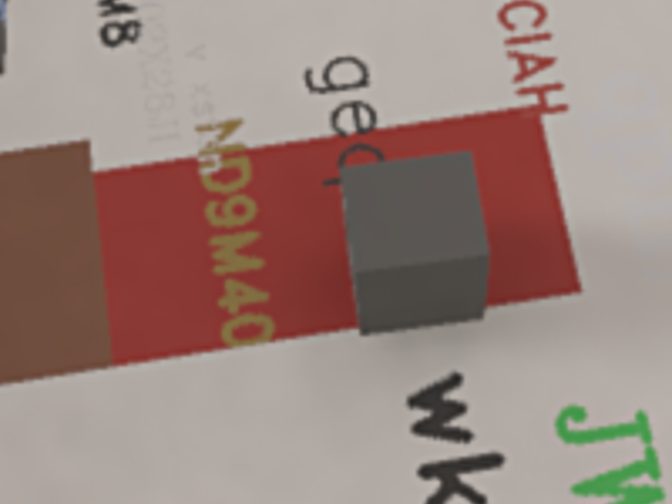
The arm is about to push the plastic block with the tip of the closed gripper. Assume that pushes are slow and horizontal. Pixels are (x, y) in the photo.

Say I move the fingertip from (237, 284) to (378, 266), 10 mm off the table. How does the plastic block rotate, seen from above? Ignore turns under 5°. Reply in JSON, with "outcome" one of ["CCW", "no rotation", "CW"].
{"outcome": "no rotation"}

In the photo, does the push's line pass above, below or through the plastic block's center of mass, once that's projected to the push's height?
Through it

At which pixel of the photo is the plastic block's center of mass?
(414, 246)

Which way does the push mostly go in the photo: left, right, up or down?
right
